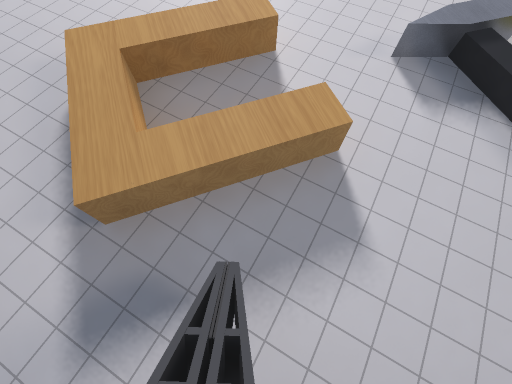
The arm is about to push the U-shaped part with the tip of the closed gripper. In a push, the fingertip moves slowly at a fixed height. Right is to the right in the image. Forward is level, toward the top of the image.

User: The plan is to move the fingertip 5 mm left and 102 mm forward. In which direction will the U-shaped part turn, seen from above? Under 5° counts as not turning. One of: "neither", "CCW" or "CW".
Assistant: CCW

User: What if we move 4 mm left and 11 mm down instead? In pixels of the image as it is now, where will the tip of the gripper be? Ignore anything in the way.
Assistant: (221, 283)

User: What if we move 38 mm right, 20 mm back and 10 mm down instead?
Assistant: (331, 339)

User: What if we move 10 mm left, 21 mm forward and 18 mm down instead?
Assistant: (213, 237)
